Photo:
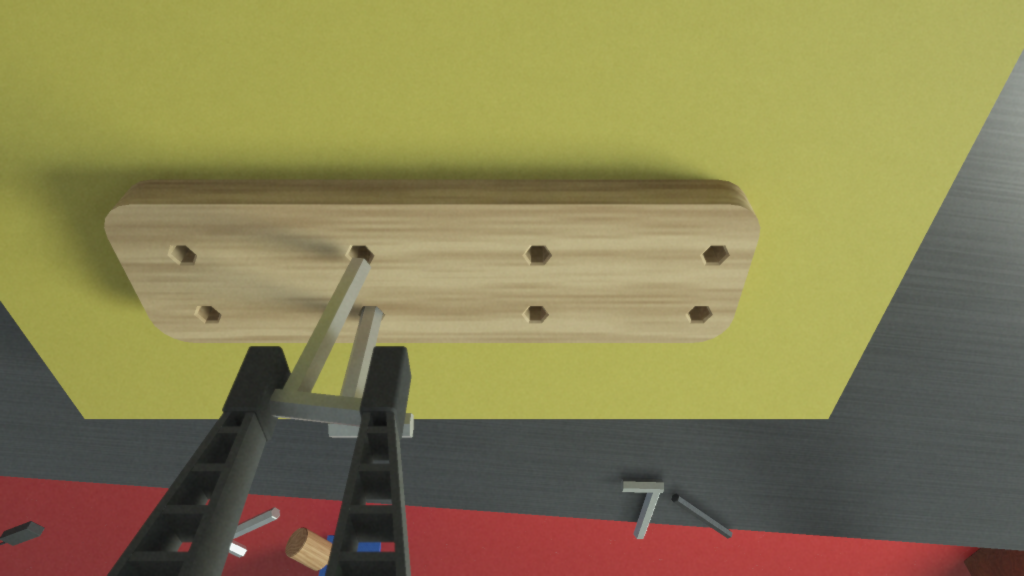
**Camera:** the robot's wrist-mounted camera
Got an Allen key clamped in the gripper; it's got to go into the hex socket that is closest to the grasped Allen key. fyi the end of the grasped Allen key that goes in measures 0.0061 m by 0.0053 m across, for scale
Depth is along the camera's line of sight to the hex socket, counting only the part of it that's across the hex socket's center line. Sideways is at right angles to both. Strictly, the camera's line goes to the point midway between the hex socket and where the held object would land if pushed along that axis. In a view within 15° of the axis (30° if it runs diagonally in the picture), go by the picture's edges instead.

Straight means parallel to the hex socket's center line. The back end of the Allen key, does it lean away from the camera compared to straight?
Yes

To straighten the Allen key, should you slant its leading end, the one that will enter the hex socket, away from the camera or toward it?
away

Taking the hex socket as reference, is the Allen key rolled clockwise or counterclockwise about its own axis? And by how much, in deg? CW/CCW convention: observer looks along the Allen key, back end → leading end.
0 deg

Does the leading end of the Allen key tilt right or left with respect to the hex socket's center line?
Right
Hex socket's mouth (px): (359,255)
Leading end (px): (360,265)
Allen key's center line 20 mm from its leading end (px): (333,318)
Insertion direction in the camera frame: [0.00, -0.65, 0.76]
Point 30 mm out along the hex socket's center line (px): (335,337)
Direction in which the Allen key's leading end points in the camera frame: [0.13, -0.65, 0.75]
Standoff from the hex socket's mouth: 3.4 mm
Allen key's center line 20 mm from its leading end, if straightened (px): (344,318)
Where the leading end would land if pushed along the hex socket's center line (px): (362,256)
